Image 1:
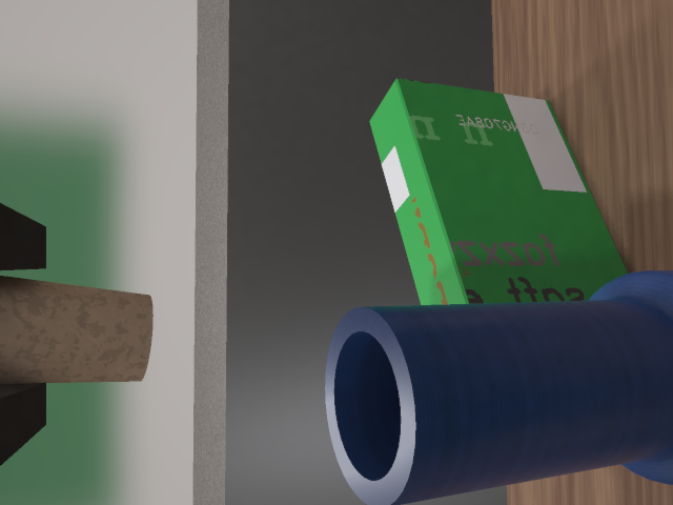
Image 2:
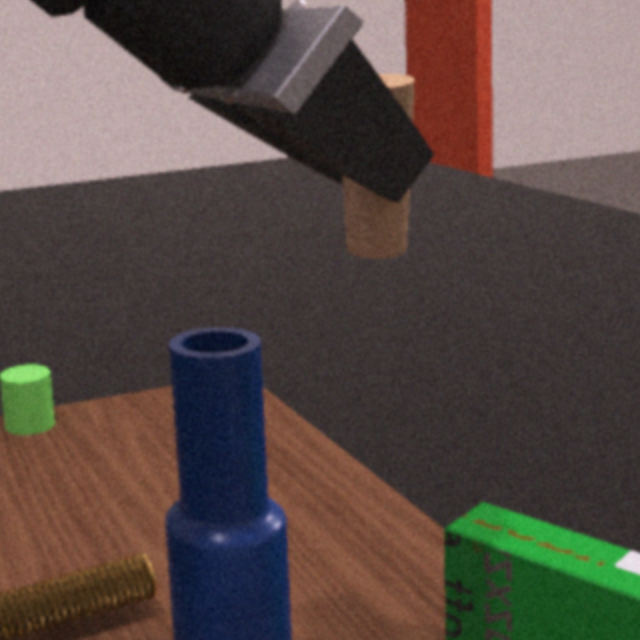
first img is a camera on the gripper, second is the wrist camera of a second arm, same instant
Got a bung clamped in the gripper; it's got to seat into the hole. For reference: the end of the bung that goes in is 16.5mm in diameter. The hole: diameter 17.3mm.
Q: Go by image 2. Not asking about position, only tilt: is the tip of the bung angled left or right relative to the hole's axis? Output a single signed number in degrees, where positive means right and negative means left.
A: -1
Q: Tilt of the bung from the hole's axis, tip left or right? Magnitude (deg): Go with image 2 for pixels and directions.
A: Left, 1°
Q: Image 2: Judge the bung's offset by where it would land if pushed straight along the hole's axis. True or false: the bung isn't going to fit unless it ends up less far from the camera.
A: True
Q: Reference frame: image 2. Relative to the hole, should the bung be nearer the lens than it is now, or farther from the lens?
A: Nearer
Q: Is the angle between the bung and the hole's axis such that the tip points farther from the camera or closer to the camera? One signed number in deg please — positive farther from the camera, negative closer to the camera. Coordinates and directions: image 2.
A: 6
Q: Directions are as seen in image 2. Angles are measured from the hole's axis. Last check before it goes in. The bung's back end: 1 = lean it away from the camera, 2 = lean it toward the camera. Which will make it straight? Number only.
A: 1
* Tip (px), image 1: [144, 337]
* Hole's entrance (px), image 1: [363, 404]
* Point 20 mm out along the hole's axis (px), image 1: [195, 421]
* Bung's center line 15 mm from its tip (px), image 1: [47, 332]
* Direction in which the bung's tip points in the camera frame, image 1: [0.89, 0.12, 0.43]
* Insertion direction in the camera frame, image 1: [0.91, 0.01, 0.42]
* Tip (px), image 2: [376, 248]
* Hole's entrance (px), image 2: [214, 341]
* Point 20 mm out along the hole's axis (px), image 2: [209, 265]
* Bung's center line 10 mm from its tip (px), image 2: [376, 211]
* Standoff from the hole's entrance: 19.7 mm
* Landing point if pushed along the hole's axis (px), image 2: [378, 322]
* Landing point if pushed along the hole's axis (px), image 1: [256, 332]
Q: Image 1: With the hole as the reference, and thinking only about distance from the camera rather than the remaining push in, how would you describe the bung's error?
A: Further from the camera than the target
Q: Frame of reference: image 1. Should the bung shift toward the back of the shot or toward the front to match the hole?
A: Toward the front
